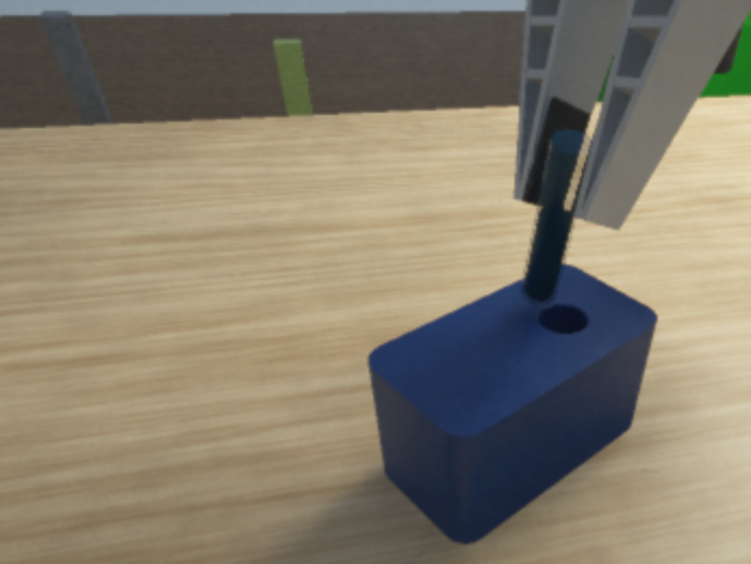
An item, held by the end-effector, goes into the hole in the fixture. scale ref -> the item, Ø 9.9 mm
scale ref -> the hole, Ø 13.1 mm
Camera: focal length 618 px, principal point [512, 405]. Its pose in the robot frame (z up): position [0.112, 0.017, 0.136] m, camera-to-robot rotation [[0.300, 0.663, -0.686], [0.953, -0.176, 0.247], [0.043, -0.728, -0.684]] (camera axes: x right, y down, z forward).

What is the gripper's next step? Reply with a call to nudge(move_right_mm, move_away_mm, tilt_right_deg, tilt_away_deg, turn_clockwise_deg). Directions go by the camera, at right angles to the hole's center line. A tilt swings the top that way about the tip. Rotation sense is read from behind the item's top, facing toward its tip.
nudge(7.4, -4.6, -7, 9, 0)
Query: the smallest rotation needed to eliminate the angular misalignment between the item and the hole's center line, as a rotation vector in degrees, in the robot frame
[3, -11, 0]
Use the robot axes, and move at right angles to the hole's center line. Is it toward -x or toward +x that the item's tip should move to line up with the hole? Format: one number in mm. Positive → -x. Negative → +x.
-7.2
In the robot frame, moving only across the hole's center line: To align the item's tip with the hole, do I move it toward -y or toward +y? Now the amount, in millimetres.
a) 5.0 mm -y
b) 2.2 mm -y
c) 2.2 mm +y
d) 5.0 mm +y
d
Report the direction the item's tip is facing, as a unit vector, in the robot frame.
[-0.19, -0.05, -0.98]
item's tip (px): [537, 293]
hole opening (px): [563, 318]
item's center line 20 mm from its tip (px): [552, 232]
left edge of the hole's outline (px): [538, 316]
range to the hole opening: 16.7 cm
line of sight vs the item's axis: 49 degrees
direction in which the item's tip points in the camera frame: [-0.14, 0.60, 0.79]
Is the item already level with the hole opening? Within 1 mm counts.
no
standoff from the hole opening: 4.0 mm
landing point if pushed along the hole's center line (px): [536, 306]
